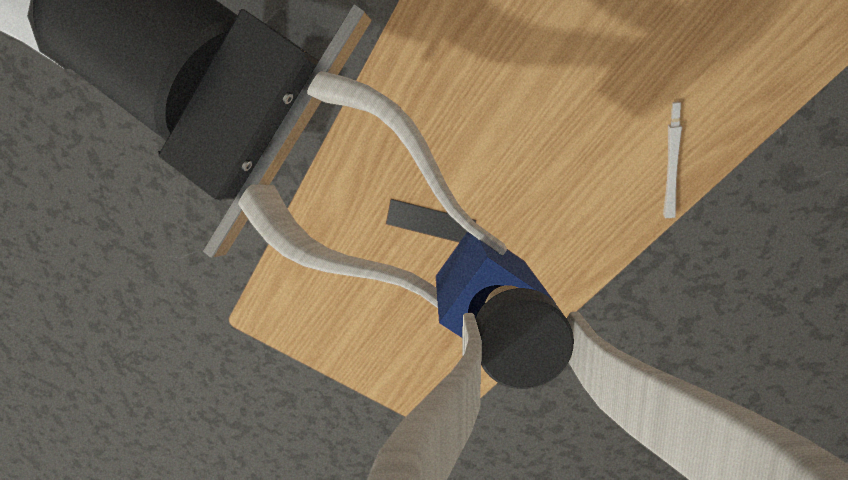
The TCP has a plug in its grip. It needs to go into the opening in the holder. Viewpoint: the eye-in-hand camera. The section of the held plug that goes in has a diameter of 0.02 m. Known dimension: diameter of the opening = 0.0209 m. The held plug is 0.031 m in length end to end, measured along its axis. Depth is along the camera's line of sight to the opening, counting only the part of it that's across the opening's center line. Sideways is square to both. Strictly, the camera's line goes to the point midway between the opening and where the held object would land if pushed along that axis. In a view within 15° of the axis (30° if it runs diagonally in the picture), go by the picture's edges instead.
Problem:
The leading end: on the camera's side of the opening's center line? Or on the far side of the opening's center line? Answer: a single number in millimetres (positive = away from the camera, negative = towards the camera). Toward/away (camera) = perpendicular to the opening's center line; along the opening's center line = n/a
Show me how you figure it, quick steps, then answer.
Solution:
Leading end at (507, 306), opening at (496, 312)
Gap along the axis ≈ 11.2 mm
Pushed straight in, it lands at (502, 296)
Its miss has a component of 12.9 px towards the camera
Scale that way ≈ 2.6 px/mm
Offset = 12.9 / 2.6 = 5.0 mm
So: -5.0

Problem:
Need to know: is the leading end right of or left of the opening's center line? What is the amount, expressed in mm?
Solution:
right, 4.3 mm

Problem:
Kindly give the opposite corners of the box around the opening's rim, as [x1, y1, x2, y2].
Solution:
[467, 285, 525, 339]

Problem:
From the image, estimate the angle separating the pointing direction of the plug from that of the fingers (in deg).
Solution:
0 degrees

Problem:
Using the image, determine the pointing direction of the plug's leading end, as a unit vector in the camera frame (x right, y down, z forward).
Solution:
[-0.02, -0.25, 0.97]

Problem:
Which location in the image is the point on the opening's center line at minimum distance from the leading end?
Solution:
(500, 323)
